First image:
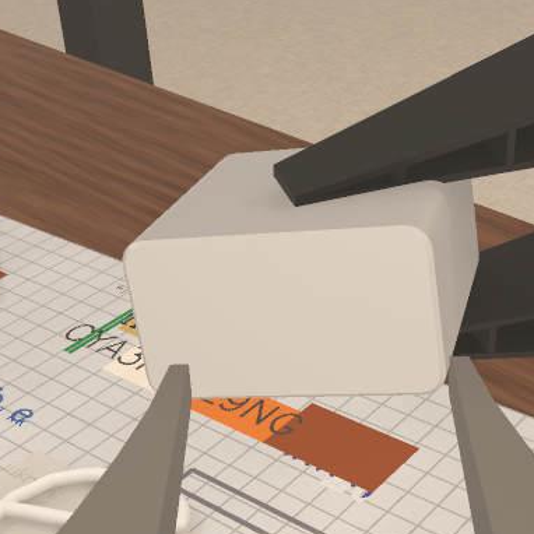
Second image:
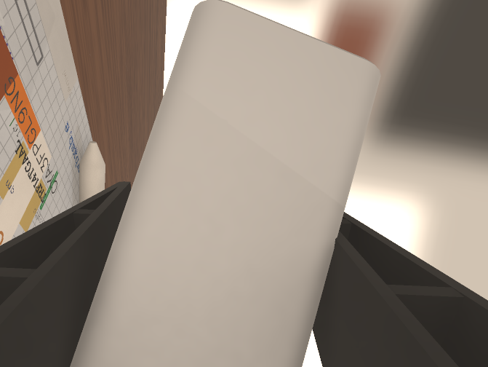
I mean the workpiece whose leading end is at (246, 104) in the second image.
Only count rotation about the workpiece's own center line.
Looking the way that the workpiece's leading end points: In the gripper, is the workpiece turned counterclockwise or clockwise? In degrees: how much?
10° clockwise
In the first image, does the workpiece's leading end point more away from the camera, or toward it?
toward
